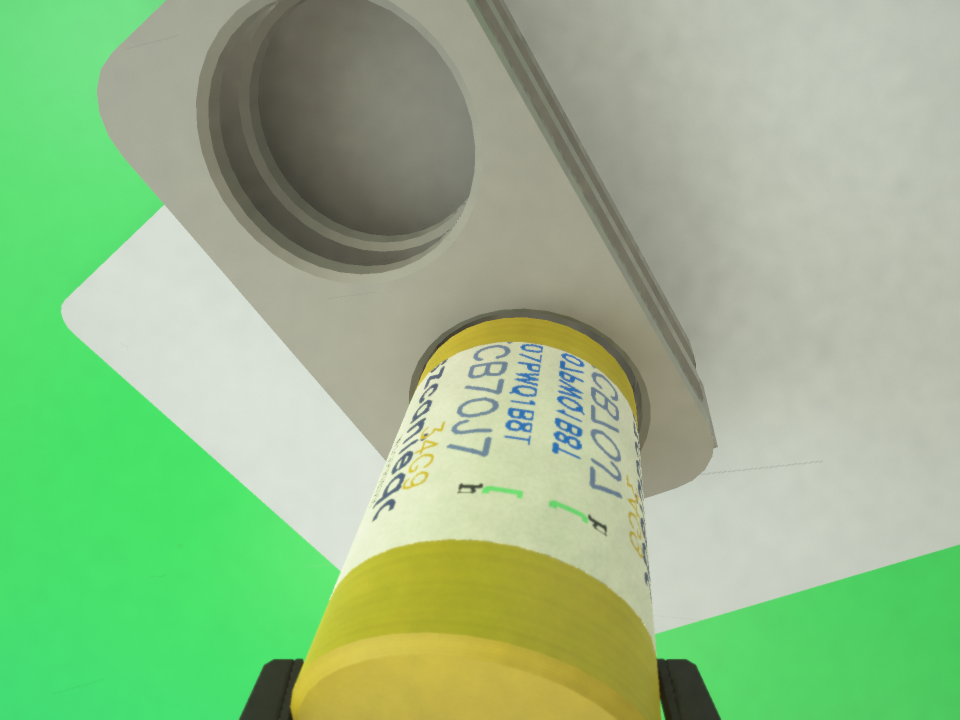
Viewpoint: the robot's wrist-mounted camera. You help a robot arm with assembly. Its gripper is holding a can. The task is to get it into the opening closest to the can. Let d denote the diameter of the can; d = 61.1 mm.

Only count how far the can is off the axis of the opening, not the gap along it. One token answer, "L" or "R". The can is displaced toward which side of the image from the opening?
L
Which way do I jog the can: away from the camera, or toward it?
away
